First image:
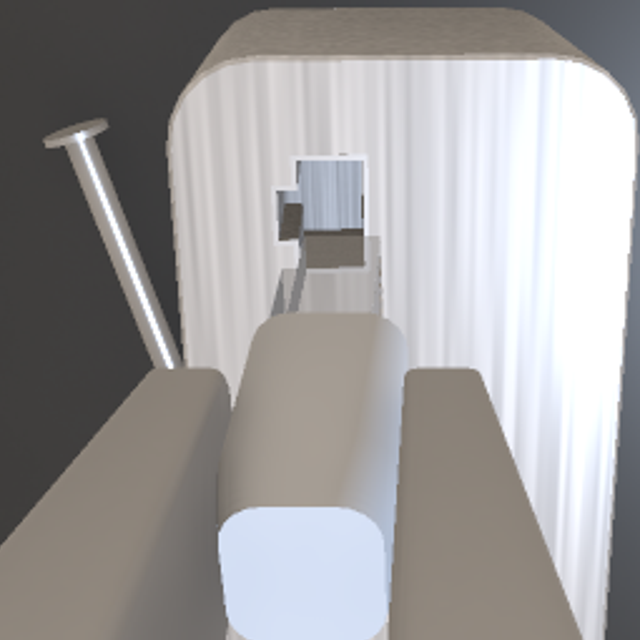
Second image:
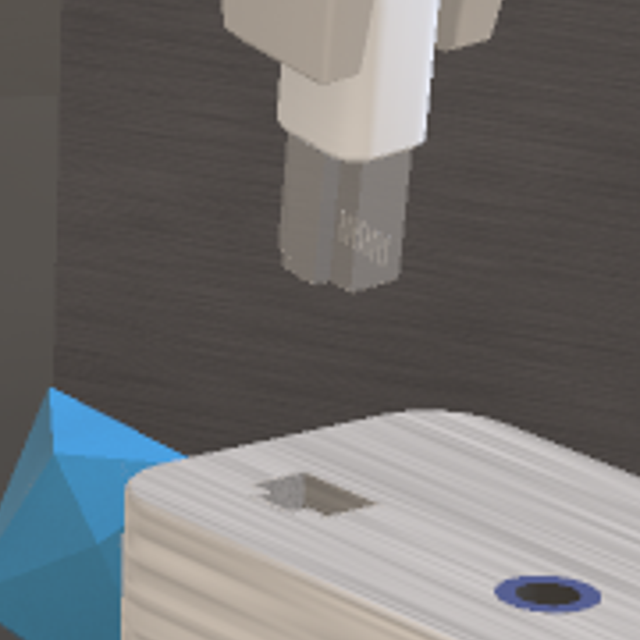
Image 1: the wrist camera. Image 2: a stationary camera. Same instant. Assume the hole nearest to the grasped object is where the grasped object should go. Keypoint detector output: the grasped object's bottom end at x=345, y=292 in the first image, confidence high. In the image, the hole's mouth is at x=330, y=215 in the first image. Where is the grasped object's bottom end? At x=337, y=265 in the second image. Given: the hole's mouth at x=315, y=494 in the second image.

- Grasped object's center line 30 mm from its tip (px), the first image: x=314, y=503
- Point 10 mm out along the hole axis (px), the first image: x=330, y=242
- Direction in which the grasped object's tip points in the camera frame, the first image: [0.00, -0.50, 0.86]
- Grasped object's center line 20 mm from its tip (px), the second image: x=354, y=86
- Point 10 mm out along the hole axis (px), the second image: x=319, y=403
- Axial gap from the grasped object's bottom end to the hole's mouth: 24.7 mm
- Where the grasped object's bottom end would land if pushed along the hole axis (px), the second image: x=327, y=492
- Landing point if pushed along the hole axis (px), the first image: x=344, y=216
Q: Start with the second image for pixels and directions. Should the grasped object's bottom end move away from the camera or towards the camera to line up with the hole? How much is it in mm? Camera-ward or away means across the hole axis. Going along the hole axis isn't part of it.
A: Towards, 0.8 mm
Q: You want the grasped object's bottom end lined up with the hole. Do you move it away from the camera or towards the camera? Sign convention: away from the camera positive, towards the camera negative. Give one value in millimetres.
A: -0.8
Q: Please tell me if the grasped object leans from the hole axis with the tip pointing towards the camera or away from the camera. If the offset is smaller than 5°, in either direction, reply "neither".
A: Away
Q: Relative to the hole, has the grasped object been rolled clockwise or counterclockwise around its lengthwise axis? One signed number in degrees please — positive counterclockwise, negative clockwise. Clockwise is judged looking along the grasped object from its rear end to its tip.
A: 1
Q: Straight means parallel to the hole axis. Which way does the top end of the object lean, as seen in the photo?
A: Right
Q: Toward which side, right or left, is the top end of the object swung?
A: right
